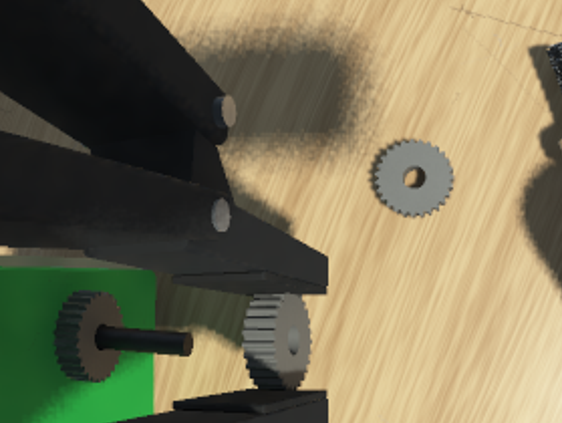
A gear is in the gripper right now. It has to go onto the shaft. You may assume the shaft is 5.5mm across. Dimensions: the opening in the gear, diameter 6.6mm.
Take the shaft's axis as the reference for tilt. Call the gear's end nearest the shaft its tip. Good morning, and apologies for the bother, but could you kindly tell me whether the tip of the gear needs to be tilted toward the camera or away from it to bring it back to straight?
Toward
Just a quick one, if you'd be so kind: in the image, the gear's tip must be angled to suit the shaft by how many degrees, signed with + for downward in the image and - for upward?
-4°
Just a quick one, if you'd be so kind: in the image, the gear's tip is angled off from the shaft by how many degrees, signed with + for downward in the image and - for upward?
+4°
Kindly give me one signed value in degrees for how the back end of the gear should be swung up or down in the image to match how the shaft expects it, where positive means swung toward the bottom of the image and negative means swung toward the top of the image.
+4°
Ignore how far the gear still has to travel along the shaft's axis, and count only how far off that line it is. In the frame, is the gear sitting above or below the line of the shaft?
Above
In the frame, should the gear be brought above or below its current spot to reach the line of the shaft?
Below
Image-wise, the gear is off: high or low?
High
